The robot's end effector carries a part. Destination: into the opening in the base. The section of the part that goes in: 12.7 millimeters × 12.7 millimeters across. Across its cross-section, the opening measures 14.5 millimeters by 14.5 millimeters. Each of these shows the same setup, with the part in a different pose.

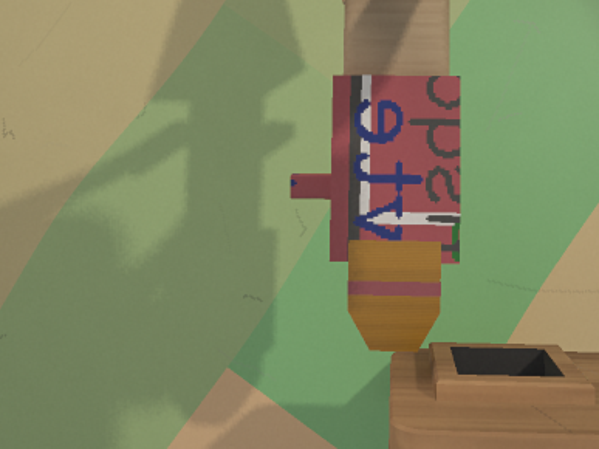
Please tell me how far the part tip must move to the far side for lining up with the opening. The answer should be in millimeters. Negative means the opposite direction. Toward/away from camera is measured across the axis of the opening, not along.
2.1
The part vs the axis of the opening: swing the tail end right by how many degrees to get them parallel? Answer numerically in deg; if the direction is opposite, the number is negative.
0
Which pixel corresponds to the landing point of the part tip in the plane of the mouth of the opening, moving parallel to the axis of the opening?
(393, 360)

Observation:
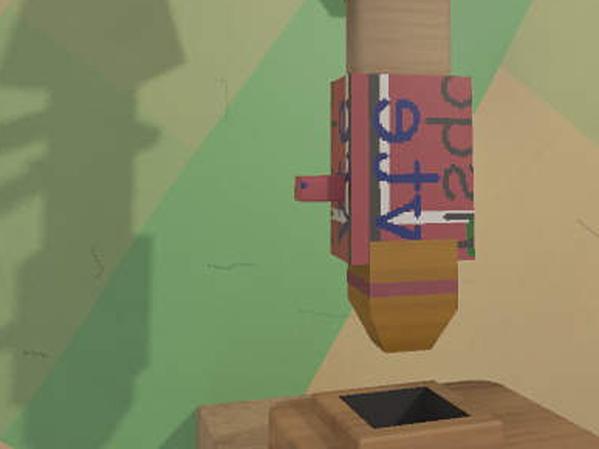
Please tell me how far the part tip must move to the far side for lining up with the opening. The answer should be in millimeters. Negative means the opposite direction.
0.2
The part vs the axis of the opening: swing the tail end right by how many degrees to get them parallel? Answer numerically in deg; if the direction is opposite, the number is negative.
1
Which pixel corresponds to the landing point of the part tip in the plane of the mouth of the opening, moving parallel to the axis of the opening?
(400, 406)
